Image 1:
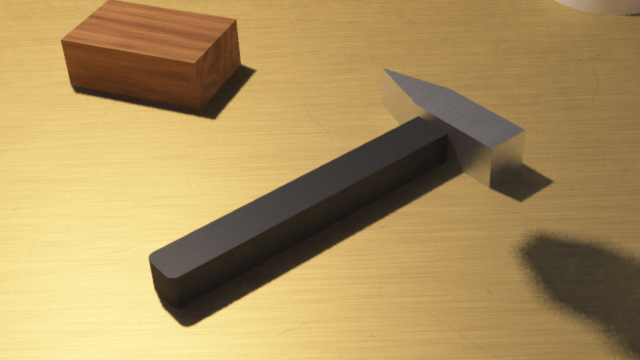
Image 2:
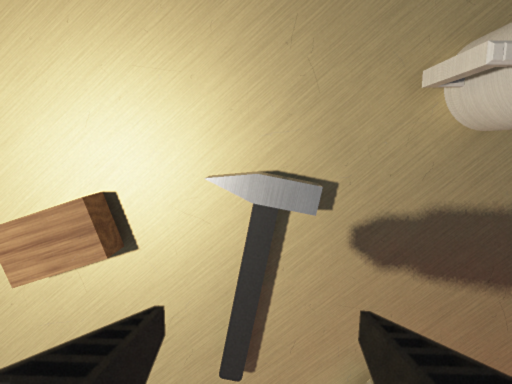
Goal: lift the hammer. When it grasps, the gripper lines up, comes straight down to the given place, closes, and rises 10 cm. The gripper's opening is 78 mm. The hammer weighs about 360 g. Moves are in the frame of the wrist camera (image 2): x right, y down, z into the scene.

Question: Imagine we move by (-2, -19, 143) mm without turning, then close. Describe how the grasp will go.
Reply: It's held firmly, and lifts cleanly.

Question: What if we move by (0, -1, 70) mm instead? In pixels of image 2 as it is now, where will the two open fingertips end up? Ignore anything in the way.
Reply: (197, 271) and (321, 274)

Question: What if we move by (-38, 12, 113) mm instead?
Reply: (159, 274) and (260, 276)
